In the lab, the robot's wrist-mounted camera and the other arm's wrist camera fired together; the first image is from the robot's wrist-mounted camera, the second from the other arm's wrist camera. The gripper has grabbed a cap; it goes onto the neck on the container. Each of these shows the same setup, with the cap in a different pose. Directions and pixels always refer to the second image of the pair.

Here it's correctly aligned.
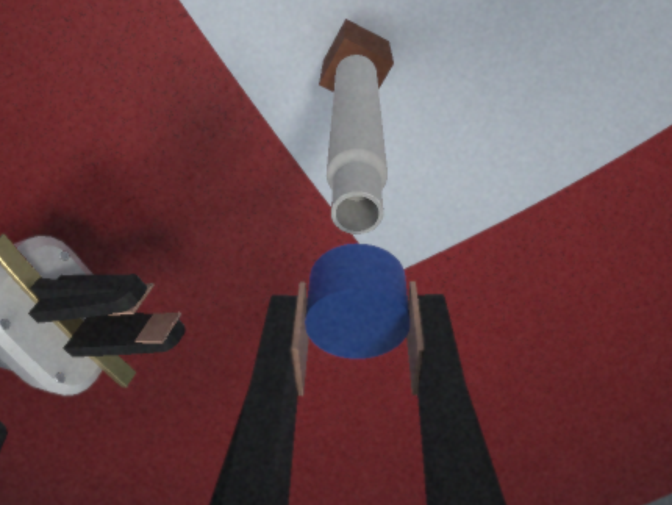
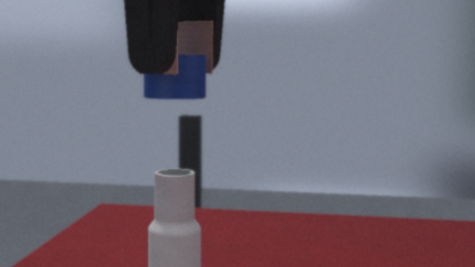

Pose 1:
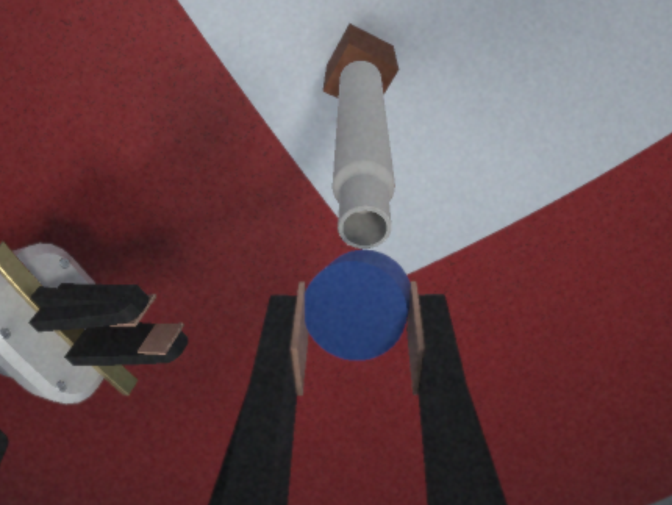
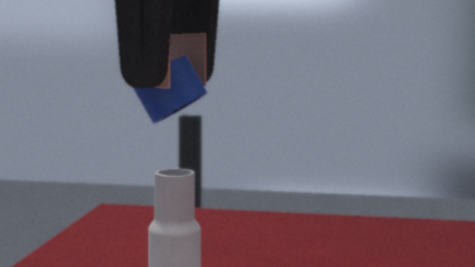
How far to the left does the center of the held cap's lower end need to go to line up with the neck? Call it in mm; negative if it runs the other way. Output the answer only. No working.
2
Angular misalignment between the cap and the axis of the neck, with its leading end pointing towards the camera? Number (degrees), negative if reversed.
8
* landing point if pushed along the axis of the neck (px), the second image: (180, 173)
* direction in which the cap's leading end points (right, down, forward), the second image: [0.50, 0.87, -0.03]

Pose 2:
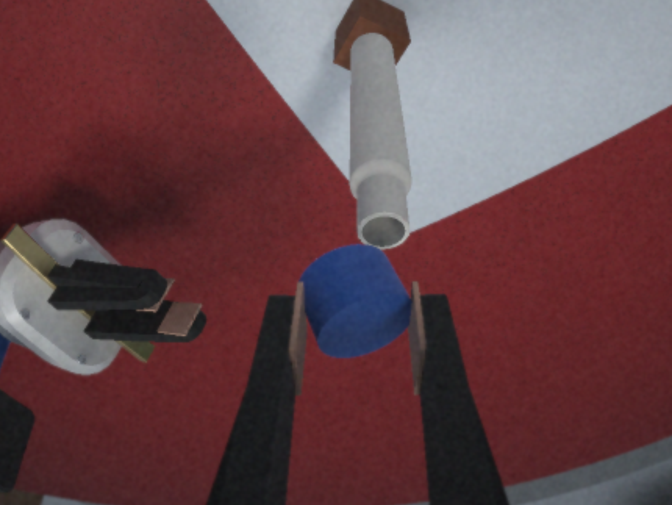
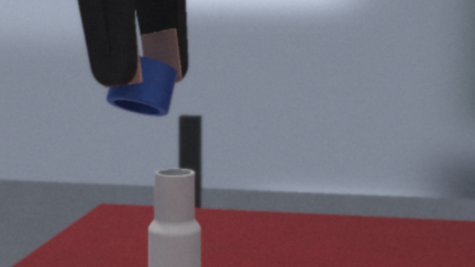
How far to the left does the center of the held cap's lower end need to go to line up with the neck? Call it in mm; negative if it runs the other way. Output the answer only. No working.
-11
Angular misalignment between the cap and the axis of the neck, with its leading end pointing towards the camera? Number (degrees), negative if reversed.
17
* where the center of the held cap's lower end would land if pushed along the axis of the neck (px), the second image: (137, 174)
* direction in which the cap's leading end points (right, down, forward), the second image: [-0.20, 0.96, -0.22]

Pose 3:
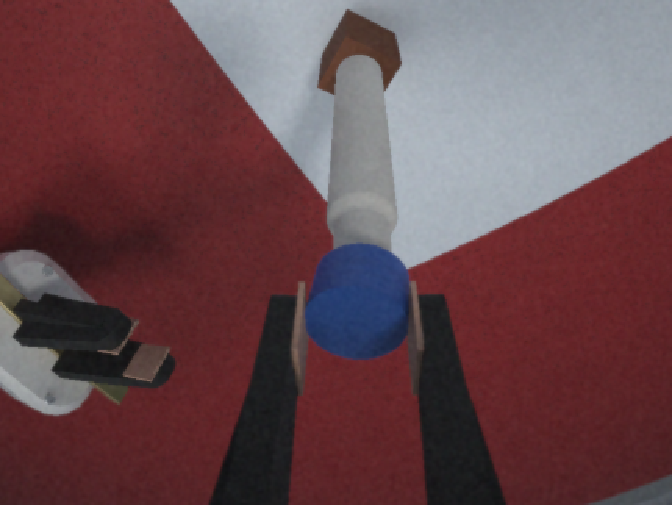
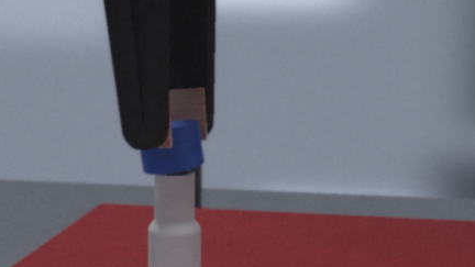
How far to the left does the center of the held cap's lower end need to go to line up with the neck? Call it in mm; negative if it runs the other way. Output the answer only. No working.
0
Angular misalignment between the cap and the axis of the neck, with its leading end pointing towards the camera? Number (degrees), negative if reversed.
-1
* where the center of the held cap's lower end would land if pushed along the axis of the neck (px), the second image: (174, 172)
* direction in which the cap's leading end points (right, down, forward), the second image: [0.15, 0.98, 0.10]

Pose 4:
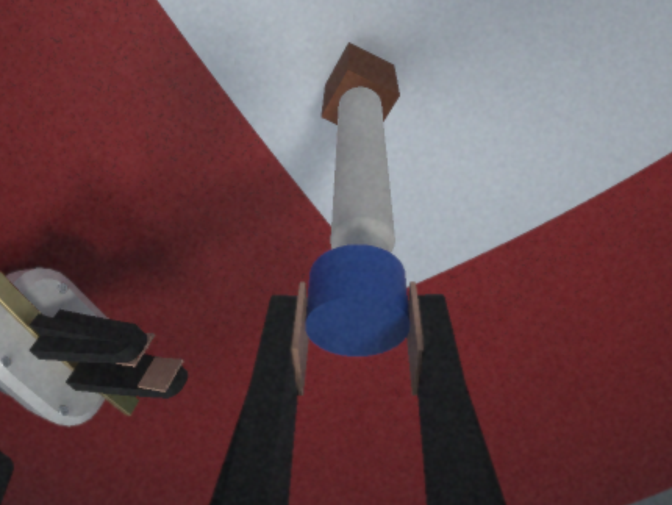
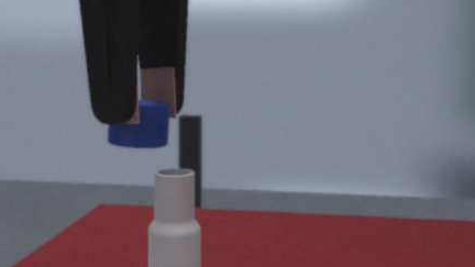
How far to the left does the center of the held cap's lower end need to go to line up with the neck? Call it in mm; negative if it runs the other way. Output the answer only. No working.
-12
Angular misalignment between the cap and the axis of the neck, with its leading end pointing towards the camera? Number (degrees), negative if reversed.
-2
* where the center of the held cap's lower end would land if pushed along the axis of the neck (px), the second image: (137, 168)
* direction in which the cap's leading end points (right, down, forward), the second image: [-0.07, 0.99, 0.12]

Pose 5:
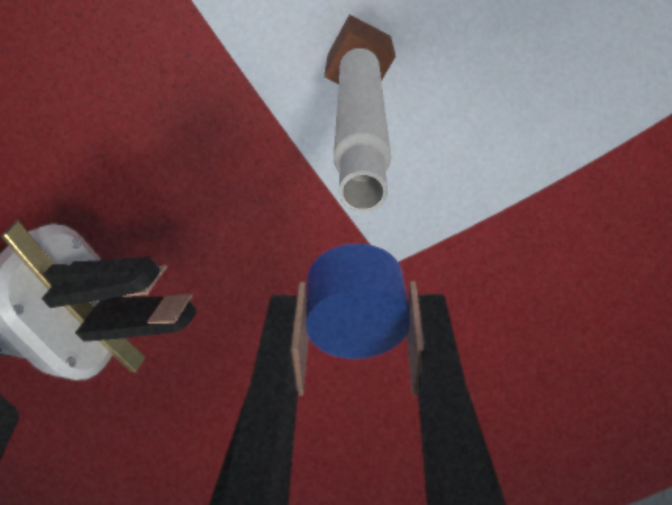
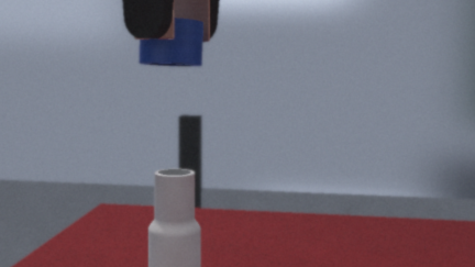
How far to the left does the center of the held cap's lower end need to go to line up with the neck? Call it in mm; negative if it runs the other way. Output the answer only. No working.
-1
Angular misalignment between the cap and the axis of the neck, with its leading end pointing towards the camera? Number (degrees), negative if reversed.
3
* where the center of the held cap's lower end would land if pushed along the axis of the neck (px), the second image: (170, 173)
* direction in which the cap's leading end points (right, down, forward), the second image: [-0.04, 1.00, 0.03]
